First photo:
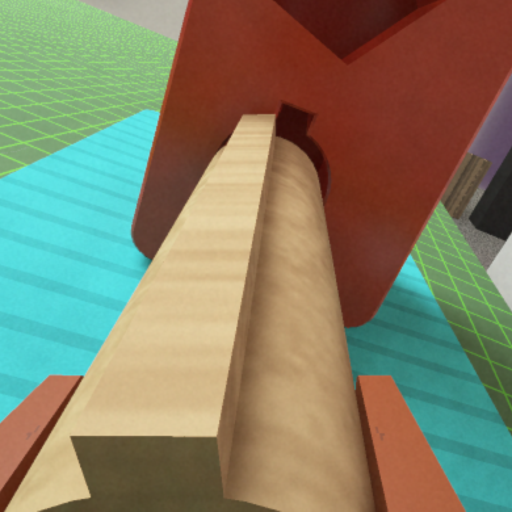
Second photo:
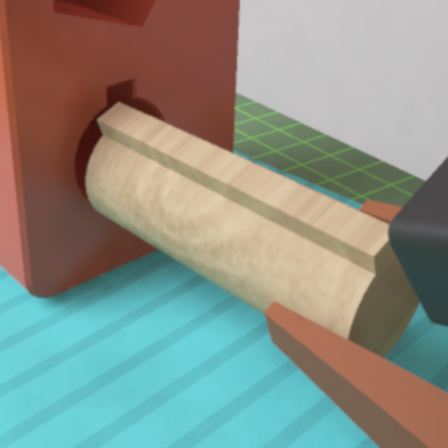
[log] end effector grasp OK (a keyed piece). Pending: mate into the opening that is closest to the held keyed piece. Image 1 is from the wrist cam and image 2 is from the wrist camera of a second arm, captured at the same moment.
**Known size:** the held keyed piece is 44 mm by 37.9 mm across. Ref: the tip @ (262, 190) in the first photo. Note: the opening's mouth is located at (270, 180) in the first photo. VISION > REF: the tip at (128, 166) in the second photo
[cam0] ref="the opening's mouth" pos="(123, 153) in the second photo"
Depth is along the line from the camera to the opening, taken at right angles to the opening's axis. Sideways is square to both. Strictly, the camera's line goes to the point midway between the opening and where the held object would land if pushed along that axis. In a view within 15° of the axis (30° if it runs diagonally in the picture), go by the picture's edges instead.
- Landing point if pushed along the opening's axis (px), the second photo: (119, 160)
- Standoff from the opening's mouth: 5.4 mm
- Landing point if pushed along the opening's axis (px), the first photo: (264, 185)
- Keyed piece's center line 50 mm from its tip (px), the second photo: (237, 224)
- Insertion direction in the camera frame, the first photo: [0.06, -0.35, 0.93]

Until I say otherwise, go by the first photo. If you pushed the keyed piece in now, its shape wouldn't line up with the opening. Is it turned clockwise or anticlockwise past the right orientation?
It's turned anticlockwise past it.

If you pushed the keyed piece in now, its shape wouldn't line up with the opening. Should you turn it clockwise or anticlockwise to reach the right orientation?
Turn it clockwise.
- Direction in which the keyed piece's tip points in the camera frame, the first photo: [0.01, -0.40, 0.92]

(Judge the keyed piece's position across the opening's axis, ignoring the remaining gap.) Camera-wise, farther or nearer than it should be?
Farther

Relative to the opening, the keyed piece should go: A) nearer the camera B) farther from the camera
A

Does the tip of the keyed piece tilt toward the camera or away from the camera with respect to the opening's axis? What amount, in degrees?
Toward, 2°

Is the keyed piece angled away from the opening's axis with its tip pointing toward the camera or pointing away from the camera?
Toward
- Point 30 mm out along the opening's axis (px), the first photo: (259, 215)
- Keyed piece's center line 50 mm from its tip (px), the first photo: (245, 281)
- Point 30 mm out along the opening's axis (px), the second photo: (178, 184)
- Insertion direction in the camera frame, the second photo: [-0.62, -0.34, 0.71]

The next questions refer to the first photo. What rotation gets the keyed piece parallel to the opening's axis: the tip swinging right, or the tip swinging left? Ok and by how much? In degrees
Right, 4°

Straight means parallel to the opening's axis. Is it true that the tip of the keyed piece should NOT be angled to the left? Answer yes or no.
yes
